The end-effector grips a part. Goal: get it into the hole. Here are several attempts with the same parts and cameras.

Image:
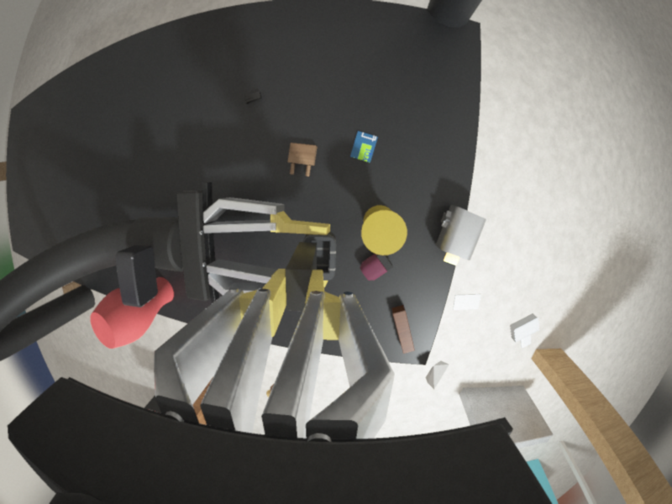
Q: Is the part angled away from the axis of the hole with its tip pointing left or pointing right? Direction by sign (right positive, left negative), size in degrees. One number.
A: 0
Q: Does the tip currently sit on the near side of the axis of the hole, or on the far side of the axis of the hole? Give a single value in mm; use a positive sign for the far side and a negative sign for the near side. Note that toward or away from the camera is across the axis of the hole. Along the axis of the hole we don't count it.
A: 3
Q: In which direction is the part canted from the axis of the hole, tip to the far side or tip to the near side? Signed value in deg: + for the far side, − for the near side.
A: 0
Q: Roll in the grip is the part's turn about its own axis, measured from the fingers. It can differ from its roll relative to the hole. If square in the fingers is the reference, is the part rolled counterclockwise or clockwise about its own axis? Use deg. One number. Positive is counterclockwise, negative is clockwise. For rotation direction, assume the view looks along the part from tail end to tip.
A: 0
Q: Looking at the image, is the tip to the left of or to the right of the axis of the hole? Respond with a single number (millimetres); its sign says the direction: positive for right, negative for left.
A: -10
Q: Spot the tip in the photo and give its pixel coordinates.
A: [308, 257]
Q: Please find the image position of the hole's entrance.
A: [319, 256]

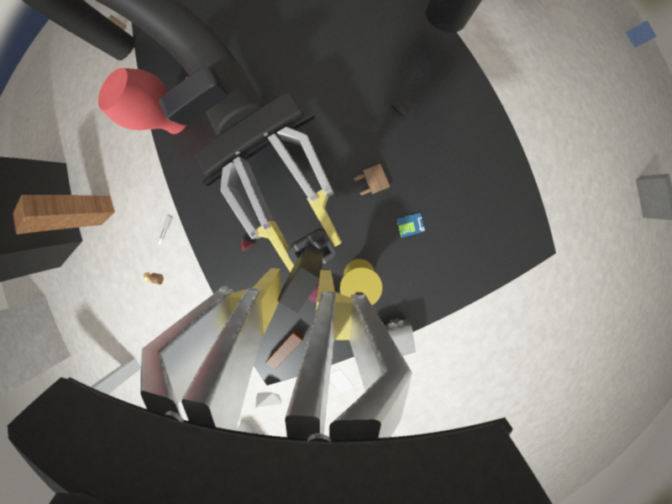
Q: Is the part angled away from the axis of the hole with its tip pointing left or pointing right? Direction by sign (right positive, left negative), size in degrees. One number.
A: 0
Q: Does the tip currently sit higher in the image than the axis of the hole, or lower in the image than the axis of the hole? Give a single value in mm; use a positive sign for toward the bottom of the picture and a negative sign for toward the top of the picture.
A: 4
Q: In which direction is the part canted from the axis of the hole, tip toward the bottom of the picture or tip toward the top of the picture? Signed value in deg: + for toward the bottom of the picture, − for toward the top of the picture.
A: 0
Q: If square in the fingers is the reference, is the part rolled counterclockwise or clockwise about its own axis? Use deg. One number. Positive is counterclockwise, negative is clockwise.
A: -32
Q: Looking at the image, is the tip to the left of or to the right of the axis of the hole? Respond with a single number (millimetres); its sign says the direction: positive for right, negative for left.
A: -4
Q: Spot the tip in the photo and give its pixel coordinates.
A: [308, 259]
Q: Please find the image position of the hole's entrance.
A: [313, 252]

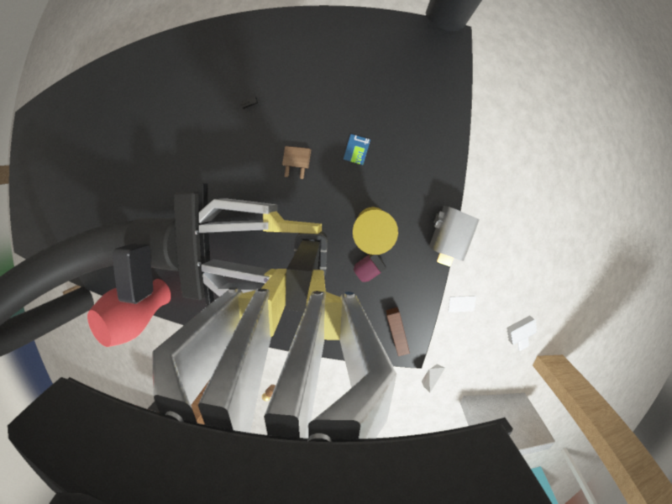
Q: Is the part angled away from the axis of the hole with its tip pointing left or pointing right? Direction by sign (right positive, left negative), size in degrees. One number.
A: 1
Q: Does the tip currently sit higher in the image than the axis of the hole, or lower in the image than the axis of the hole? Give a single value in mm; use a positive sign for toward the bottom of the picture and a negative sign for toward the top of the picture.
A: 0
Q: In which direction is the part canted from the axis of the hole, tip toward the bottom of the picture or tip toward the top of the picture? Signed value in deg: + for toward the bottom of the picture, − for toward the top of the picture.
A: -3
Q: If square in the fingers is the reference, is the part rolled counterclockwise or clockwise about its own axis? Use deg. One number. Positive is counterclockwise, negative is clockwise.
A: -4
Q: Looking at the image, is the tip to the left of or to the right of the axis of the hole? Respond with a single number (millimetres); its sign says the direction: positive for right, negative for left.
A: 0
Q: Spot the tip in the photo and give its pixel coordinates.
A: [310, 256]
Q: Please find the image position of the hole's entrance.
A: [310, 255]

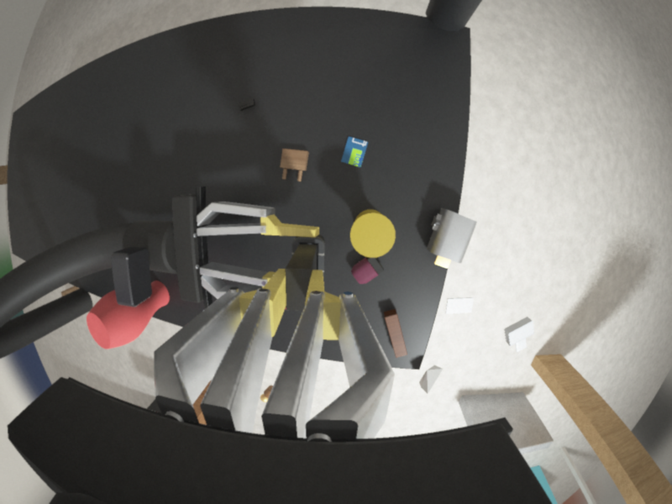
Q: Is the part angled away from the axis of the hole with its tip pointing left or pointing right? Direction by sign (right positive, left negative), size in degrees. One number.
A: 0
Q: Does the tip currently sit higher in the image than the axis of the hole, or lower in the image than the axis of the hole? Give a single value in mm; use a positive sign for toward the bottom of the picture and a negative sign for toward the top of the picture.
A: 0
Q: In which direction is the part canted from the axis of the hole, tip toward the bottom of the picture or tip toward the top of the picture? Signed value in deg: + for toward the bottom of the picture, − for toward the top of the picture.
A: 0
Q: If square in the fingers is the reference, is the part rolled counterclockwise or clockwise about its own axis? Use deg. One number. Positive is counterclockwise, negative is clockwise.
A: 0
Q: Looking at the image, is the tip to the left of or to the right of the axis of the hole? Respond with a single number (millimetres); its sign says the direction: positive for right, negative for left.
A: 0
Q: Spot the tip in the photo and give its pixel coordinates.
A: [308, 259]
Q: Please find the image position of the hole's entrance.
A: [308, 258]

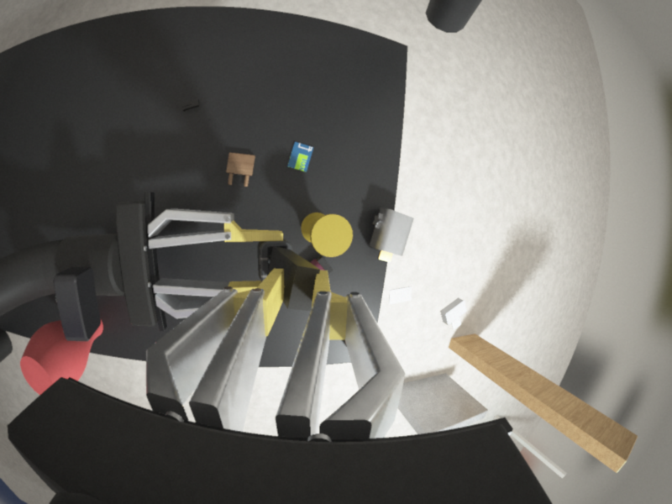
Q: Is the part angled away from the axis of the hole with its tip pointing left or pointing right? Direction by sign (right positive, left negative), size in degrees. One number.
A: 0
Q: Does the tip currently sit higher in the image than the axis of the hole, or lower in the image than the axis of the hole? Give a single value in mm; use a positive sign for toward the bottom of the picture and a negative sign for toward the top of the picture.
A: 0
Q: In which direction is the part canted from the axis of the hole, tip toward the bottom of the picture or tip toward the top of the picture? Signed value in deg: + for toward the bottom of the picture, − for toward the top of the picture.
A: 0
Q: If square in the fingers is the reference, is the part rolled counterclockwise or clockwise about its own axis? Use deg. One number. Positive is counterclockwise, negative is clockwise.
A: -13
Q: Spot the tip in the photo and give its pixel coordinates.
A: [278, 263]
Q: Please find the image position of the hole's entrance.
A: [277, 263]

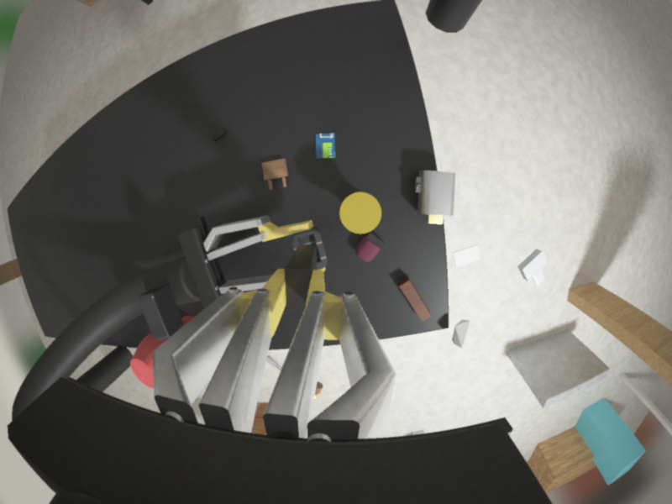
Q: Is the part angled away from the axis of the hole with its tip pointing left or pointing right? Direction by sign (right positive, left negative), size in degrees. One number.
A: 0
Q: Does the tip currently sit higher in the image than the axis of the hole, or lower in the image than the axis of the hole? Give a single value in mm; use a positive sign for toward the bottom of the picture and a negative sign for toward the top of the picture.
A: 2
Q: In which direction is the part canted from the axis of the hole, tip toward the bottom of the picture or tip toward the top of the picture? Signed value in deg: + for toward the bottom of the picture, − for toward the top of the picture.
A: 0
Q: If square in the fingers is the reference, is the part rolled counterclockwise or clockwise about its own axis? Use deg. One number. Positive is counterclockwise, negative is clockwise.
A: 2
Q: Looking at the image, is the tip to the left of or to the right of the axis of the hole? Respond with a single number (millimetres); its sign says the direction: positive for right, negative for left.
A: 1
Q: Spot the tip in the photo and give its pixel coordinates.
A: [308, 259]
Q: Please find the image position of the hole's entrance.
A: [309, 250]
